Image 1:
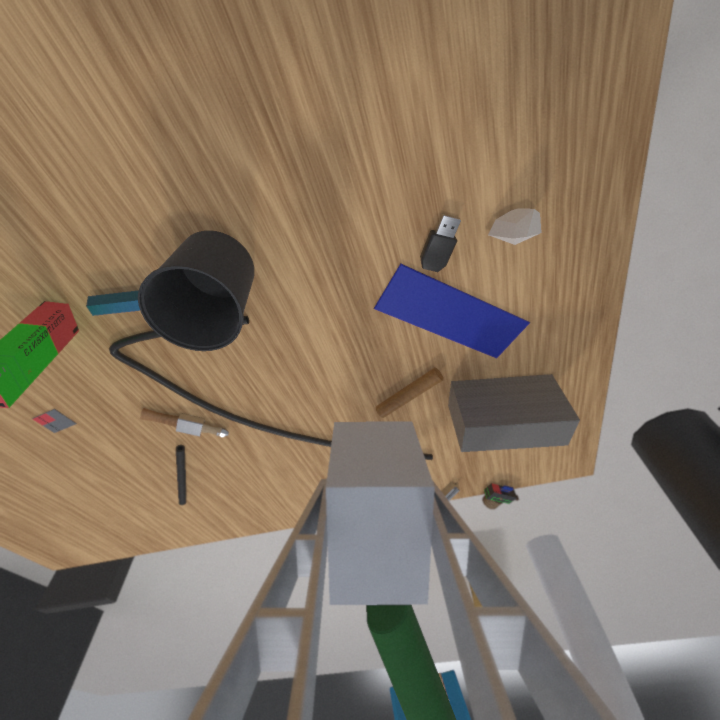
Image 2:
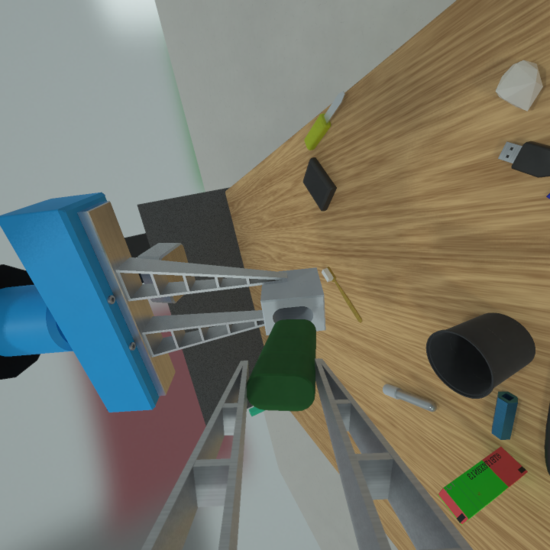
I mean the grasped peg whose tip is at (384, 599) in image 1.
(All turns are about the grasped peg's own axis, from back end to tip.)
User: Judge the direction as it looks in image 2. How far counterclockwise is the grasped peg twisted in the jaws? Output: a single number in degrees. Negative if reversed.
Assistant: 3
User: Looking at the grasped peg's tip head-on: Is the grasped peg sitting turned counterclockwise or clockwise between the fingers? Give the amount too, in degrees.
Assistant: 3 degrees clockwise
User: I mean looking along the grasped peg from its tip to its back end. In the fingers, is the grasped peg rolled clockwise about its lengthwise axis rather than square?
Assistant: Yes
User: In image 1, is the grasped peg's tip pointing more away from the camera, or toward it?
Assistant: Toward
